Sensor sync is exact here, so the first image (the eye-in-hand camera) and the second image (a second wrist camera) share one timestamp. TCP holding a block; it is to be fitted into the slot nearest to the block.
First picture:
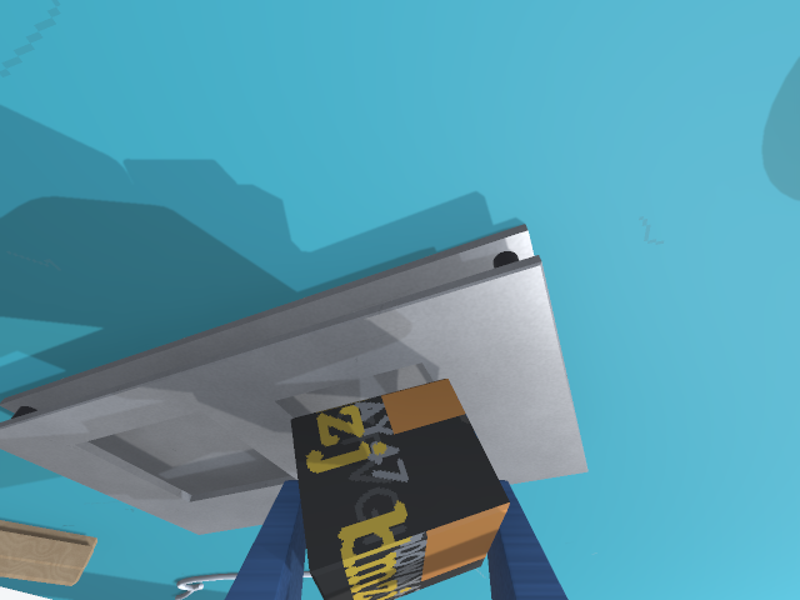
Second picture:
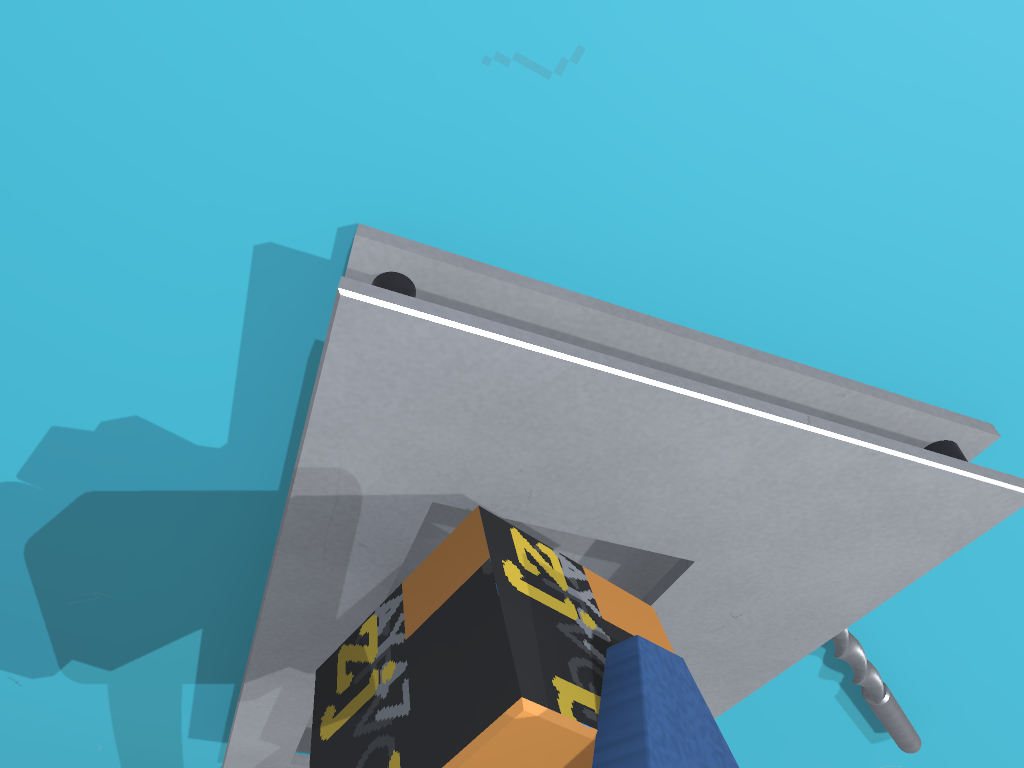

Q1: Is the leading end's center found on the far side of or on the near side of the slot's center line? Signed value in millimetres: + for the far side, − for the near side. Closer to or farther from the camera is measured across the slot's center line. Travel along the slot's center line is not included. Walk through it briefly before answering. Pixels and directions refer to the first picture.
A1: The first picture: leading end at [375, 437], slot at [379, 423]
The second picture: leading end at [489, 634], slot at [519, 601]
Let g be the gap along the axis, d the offset away from the first picture's camera, and s the offset to the right in the first picture
s ≈ -0.8 mm
In the first picture it looks 3.3 mm out along the axis: 0.87 g + 0.5 d = 3.3
In the second picture it looks -4.2 mm across the axis (right is positive): 0.68 d + 0.73 s = -4.2
Solving: g = 6.8 mm, d = -5.3 mm
Answer: -5.3
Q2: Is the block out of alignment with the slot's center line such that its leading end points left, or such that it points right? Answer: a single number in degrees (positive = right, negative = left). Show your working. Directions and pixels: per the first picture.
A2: Leading end at [375, 437]
20 mm back along its center line: [400, 525]
If it were straight, that would be at [371, 530]
The difference has a component of 29.6 px right
At about 4.99 px/mm, that's 29.6 / 4.99 = 5.9 mm
Its tail end leans asin(5.9 / 20) = 17° that way, so its leading end points left
Answer: -17
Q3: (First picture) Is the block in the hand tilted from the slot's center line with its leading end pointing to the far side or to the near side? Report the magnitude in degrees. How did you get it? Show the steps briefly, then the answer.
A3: If it were straight, the block would be seen about 62° from end-on
It's seen about 61° from end-on
Its tail end leans 62 - 61 = 1° to the near side, so its leading end points to the far side
Answer: 1° to the far side
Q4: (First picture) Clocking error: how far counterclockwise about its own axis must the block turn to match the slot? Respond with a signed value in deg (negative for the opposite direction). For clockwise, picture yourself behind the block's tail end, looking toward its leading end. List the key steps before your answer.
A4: Across its leading end, its midline runs from [306, 456] to [438, 419]
Matched to the slot, that would run from [316, 468] to [435, 405]
So it's rolled about 23° clockwise
Answer: 23
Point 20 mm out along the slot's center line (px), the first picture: [375, 504]
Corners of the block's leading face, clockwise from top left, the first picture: [294, 418], [444, 378], [434, 451], [316, 487]
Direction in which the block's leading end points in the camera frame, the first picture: [-0.30, -0.64, 0.71]
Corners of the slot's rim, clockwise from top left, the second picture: [432, 502], [695, 561], [582, 674], [367, 636]
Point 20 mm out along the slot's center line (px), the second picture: [519, 743]
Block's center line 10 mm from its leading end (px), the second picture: [502, 696]
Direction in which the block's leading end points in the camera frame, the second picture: [-0.19, -0.48, 0.85]
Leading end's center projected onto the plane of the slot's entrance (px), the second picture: [491, 590]
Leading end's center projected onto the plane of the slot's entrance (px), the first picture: [376, 411]
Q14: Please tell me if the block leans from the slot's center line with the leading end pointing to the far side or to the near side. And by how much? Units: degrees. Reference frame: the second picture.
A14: 14° to the far side
